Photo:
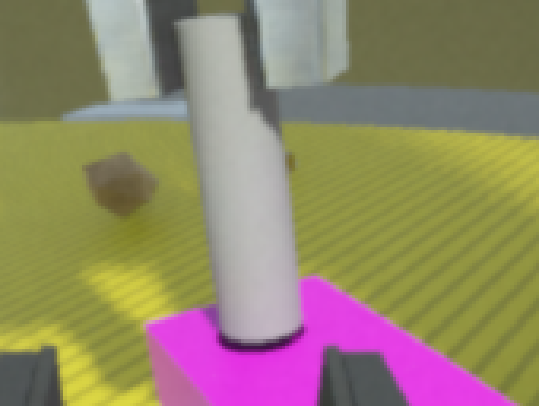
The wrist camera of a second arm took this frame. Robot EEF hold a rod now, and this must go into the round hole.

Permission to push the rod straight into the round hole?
Yes. It's lined up and straight, so guide it straight in.

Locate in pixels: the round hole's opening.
[260, 332]

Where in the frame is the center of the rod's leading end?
[261, 322]

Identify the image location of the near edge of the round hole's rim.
[262, 353]

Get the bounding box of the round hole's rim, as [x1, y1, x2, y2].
[215, 313, 305, 354]

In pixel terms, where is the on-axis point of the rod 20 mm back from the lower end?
[246, 206]

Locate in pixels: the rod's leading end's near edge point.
[263, 340]

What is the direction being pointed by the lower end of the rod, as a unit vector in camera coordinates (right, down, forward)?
[0.15, 0.88, 0.46]

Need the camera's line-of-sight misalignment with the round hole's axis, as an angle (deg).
65

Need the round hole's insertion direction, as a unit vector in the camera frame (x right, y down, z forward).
[0.15, 0.88, 0.46]

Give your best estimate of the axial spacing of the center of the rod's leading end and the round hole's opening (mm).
1.7

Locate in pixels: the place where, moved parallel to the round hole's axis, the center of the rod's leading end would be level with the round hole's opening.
[262, 331]

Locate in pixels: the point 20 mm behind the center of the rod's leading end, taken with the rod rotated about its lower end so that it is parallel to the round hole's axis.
[246, 206]
